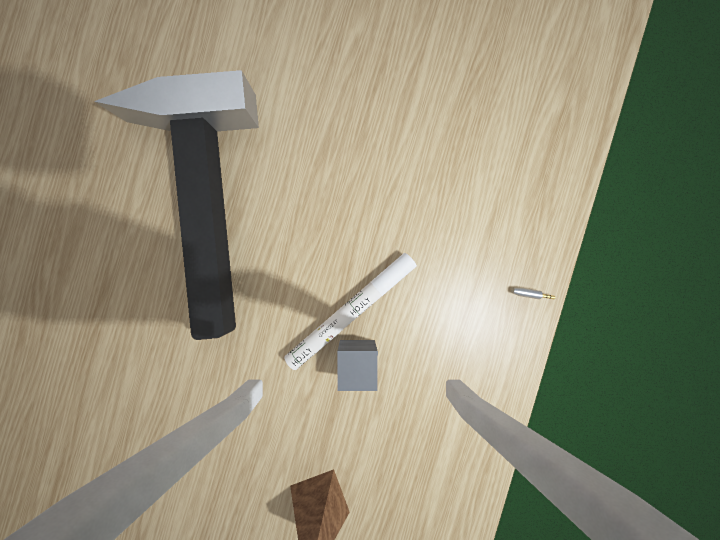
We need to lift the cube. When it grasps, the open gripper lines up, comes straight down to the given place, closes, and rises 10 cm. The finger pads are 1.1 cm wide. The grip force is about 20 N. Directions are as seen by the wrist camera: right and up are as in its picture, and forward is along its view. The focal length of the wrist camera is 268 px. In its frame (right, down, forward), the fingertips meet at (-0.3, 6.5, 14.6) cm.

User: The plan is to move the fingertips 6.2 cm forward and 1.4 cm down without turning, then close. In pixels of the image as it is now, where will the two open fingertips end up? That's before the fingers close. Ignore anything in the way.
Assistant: (291, 371) and (420, 371)

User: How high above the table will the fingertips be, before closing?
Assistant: 3.9 cm

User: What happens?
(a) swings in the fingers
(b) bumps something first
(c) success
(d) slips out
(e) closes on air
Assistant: e

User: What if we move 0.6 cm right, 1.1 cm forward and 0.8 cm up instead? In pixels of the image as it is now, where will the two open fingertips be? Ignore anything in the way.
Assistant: (279, 367) and (449, 367)

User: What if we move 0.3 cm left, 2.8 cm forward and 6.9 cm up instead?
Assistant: (273, 262) and (427, 264)

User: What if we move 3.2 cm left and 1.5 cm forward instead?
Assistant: (217, 378) and (385, 378)

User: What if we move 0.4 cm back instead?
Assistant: (259, 392) and (448, 392)
